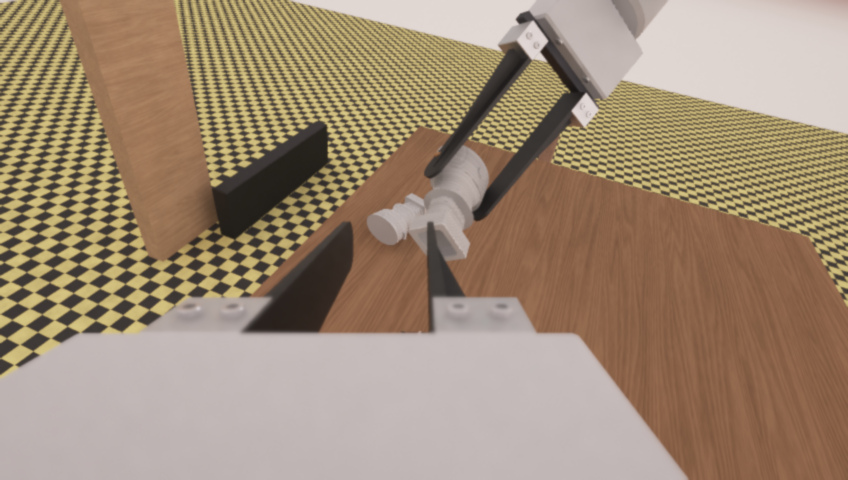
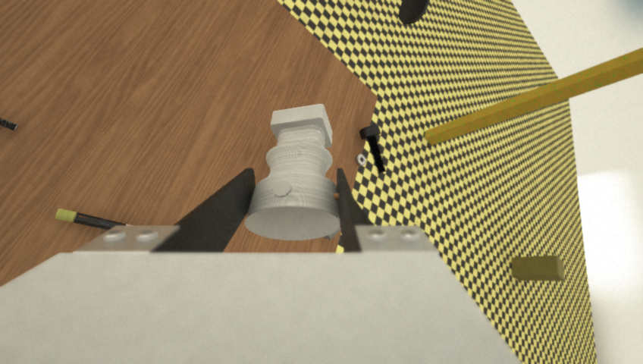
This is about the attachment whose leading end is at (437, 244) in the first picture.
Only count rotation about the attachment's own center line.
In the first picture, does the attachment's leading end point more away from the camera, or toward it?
Toward
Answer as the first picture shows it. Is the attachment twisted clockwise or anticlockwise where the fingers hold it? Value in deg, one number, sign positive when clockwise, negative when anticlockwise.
14
